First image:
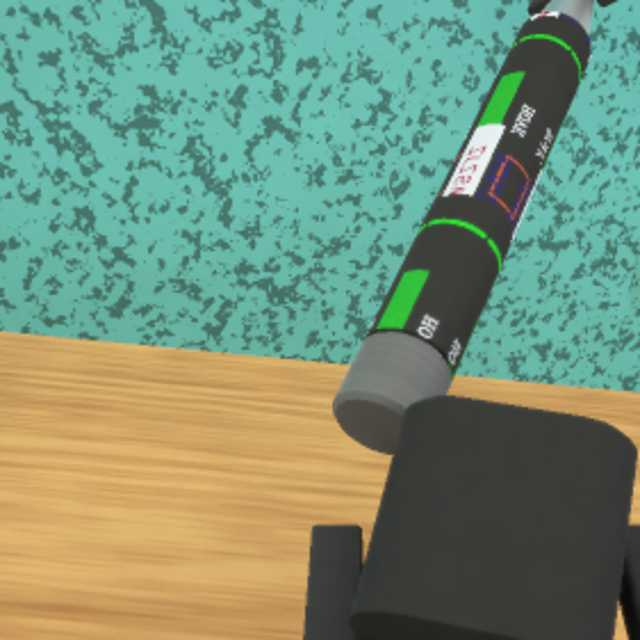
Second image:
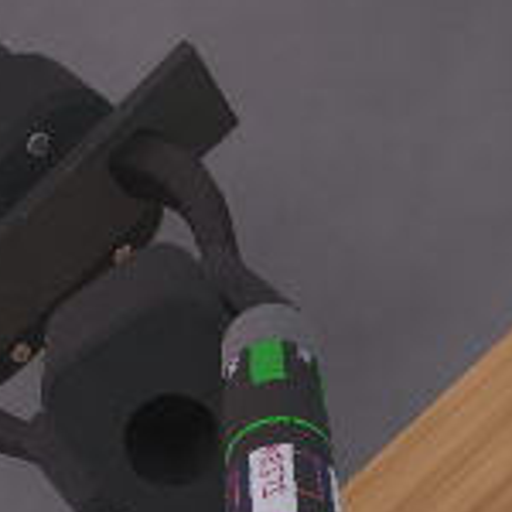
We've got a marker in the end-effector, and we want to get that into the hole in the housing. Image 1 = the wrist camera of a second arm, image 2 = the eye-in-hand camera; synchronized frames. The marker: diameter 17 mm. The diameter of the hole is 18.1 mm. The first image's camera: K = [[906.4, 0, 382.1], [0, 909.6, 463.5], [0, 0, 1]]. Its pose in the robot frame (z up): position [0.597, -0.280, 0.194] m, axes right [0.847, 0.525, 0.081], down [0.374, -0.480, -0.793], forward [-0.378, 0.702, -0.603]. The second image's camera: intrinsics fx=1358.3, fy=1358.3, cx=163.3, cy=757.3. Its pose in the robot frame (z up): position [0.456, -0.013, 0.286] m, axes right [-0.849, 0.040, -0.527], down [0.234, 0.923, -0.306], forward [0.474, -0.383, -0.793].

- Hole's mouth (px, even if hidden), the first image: (519, 479)
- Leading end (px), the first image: (376, 428)
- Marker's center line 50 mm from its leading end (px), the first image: (472, 223)
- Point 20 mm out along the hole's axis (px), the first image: (539, 378)
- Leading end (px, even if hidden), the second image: (269, 346)
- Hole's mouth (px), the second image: (172, 441)
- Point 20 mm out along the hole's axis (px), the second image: (177, 486)
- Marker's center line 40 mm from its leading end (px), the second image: (279, 465)
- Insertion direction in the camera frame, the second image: [-0.05, -0.58, 0.81]
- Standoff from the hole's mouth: 0.20 cm
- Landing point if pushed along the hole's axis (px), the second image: (268, 343)
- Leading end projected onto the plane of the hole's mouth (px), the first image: (373, 438)

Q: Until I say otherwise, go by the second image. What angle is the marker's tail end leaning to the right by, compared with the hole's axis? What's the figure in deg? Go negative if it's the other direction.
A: -5

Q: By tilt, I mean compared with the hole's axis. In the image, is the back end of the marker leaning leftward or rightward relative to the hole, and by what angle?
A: Leftward, 5°

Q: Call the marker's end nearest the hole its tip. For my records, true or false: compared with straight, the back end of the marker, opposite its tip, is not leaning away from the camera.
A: False

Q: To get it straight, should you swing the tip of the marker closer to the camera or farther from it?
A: farther

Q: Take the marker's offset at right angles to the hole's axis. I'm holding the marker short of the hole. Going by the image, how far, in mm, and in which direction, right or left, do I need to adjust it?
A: 20.9 mm, left

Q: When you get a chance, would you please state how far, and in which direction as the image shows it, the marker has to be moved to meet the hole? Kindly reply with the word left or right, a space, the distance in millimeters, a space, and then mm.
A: left 20.9 mm

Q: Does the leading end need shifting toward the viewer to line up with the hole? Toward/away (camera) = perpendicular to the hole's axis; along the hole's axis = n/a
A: No

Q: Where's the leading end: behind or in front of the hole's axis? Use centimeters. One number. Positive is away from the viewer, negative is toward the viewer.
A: -1.37
